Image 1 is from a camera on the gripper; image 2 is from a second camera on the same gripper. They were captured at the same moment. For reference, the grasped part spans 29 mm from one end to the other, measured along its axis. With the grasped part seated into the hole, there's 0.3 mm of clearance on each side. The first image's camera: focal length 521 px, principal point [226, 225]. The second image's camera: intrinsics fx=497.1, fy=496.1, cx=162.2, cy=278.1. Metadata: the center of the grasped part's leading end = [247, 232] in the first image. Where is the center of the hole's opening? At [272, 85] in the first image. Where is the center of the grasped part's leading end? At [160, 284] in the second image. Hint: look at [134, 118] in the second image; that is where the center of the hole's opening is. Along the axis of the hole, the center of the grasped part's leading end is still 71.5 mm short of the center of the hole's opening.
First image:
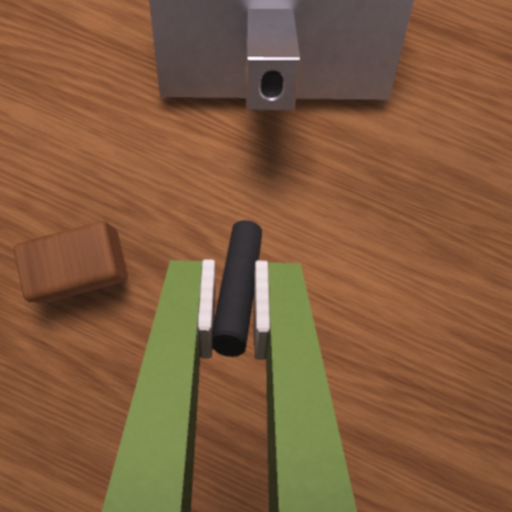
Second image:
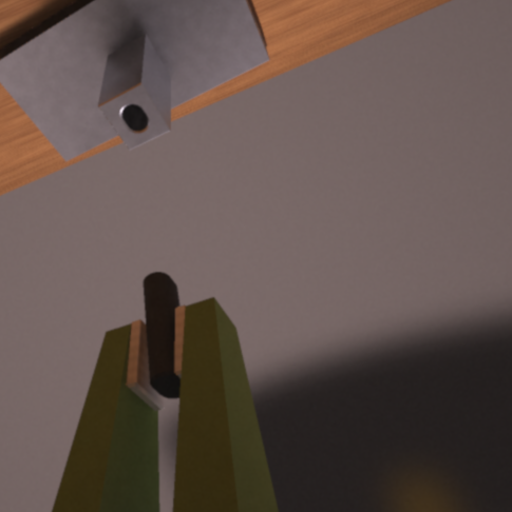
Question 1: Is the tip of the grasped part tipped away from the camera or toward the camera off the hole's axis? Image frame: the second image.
away
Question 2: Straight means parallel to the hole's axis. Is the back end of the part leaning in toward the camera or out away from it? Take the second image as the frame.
toward
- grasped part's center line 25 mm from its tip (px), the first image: [230, 328]
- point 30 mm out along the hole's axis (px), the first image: [275, 140]
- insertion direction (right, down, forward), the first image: [0.03, -0.72, 0.69]
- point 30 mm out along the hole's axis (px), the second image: [129, 174]
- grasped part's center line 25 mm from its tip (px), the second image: [169, 371]
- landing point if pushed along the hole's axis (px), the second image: [164, 120]
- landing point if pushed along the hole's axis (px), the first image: [247, 70]
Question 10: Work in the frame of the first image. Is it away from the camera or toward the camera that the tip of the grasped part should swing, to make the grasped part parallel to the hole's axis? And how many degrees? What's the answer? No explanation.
away, 1.5°
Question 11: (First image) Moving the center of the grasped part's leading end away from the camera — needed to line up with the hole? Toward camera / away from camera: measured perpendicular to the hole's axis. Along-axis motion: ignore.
yes
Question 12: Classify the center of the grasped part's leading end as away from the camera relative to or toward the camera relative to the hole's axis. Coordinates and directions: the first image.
toward
